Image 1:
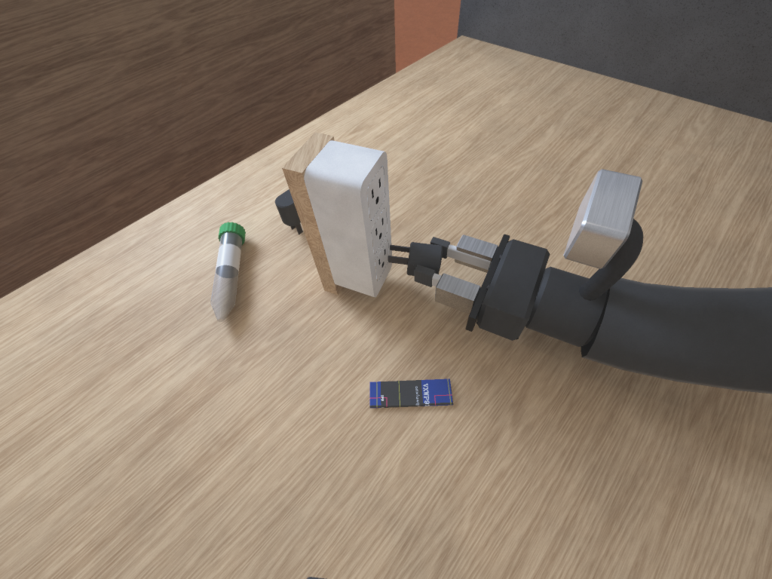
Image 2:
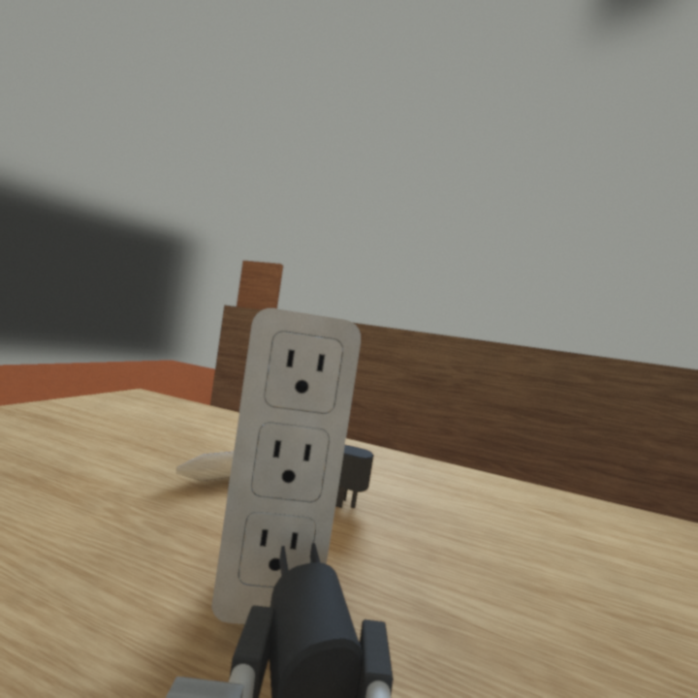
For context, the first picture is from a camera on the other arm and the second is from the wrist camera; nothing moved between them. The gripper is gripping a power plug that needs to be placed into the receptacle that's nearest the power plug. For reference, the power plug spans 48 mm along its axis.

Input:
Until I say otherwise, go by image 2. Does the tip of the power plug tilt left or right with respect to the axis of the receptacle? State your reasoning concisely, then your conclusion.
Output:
Tip at (295, 561)
30 mm back along its center line: (308, 634)
If it were straight, that would be at (286, 629)
The difference has a component of 23.1 px right
At about 3.07 px/mm, that's 23.1 / 3.07 = 7.5 mm
Its rear end leans asin(7.5 / 30) = 14° that way, so its tip points left
=> Left
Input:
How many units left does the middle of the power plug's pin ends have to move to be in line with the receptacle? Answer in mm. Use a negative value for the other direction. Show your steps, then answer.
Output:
Tip at (295, 561), receptacle at (277, 551)
Gap along the axis ≈ 2.6 mm
Pushed straight in, it lands at (296, 557)
Its miss has a component of 19.9 px right
Scale that way ≈ 2.36 px/mm
Offset = 19.9 / 2.36 = 8.4 mm
=> 8.4
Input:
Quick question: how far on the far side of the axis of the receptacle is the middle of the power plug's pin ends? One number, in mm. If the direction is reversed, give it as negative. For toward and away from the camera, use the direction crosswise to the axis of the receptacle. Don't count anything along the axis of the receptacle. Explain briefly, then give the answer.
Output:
Image 2: tip at (295, 561), receptacle at (277, 551)
Image 1: tip at (388, 256), receptacle at (382, 260)
Let g be the gap along the axis, d the offset away from image 2's camera, and s the offset to the right in image 2
s ≈ 8.4 mm
In image 2 it looks 2.6 mm out along the axis: 0.58 g + 0.81 d - 0.04 s = 2.6
In image 1 it looks 4.4 mm out along the axis: 0.96 g + 0.23 d + 0.18 s = 4.4
Solving: g = 2.6 mm, d = 1.8 mm
=> 1.8
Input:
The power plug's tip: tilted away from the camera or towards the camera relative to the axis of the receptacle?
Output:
Towards
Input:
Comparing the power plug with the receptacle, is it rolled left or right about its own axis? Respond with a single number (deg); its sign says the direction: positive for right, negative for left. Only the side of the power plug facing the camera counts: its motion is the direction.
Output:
-1
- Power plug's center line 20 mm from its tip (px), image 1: (410, 258)
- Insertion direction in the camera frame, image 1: [-0.92, -0.30, 0.26]
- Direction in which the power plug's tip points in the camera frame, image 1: [-0.99, -0.13, 0.07]
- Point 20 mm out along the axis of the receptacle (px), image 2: (268, 589)
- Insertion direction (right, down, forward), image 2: [-0.07, -0.04, 1.00]
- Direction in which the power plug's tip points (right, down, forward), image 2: [-0.31, -0.14, 0.94]
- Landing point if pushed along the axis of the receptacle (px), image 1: (386, 255)
